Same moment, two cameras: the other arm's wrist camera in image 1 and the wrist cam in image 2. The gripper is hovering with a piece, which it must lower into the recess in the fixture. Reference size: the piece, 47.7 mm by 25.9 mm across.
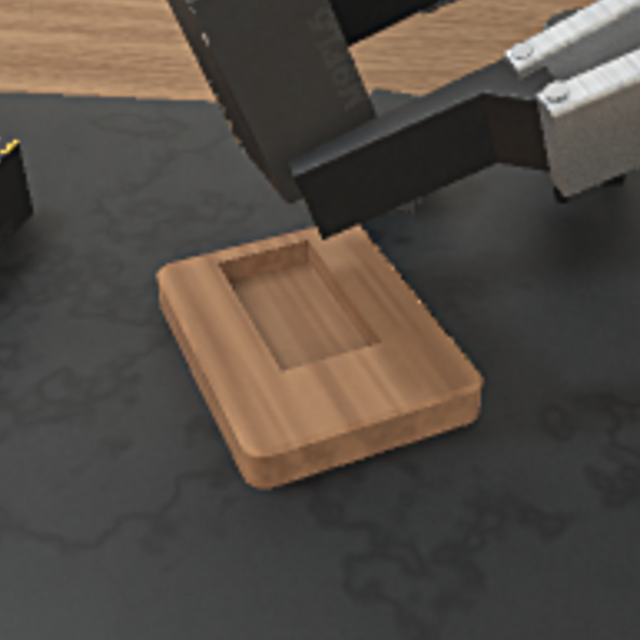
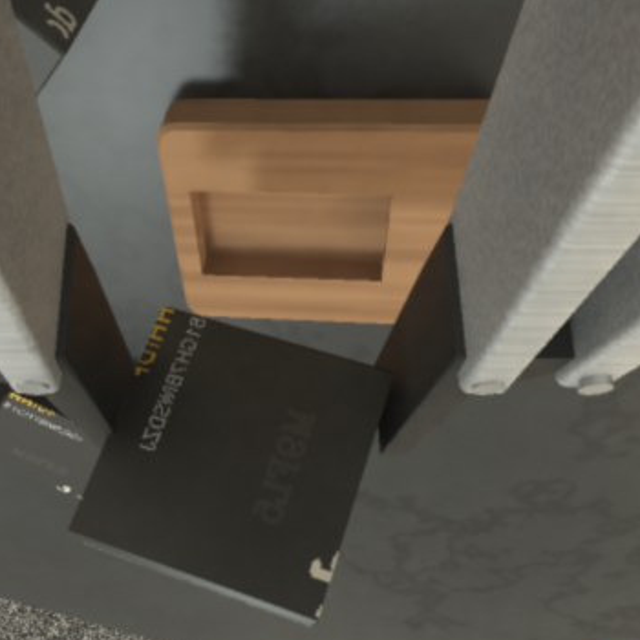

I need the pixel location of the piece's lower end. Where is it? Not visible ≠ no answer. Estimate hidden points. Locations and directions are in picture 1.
(310, 149)

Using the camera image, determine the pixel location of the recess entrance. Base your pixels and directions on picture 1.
(295, 300)

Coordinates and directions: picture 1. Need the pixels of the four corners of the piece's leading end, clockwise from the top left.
(244, 147), (325, 103), (386, 151), (291, 203)

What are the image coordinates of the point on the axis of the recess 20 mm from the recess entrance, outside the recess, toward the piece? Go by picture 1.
(293, 238)

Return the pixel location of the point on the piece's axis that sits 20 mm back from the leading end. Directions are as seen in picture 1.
(275, 74)

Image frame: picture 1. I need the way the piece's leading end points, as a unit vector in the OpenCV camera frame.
[0.39, 0.79, 0.48]

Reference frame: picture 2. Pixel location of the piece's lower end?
(278, 360)

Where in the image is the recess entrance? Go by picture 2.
(289, 238)

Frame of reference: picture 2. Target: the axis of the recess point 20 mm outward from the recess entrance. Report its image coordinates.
(282, 291)

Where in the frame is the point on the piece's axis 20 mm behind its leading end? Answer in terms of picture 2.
(247, 447)

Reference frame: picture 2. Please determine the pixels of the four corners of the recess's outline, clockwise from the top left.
(188, 190), (392, 194), (382, 281), (202, 275)

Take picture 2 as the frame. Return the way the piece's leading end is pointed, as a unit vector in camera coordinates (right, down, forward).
[0.33, -0.90, 0.27]

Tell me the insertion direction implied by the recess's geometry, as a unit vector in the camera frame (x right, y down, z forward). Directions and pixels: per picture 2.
[0.13, -0.79, 0.60]

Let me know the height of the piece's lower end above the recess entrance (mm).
45.6 mm

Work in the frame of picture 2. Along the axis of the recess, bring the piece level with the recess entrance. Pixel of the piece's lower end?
(296, 224)

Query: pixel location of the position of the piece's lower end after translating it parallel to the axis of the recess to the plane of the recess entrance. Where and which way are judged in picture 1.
(313, 300)

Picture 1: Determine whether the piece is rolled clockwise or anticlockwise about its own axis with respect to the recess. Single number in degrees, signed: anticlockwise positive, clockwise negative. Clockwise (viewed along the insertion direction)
-3.3

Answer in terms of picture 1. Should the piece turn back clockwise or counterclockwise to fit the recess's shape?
counterclockwise

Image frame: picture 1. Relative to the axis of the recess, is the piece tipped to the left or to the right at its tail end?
left

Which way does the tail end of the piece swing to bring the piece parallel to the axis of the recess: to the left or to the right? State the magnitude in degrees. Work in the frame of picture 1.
right, 22.2°

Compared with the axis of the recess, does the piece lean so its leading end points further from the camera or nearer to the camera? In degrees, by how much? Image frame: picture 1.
nearer, 6.8°

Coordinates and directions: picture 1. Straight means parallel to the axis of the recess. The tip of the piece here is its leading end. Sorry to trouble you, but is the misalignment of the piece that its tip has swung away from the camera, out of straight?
No

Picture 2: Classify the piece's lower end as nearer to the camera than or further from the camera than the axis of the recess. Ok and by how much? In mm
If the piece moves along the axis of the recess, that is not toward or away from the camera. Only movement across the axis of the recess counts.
nearer, 4.5 mm

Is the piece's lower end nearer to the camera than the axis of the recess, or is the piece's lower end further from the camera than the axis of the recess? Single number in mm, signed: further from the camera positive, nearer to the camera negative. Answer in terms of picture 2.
-4.5
